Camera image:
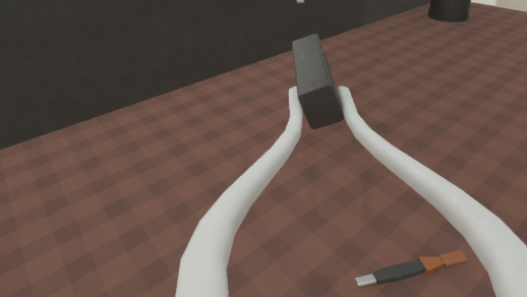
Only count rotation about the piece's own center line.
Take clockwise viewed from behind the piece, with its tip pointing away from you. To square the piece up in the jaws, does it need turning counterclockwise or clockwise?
clockwise
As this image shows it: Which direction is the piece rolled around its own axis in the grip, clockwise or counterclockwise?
counterclockwise
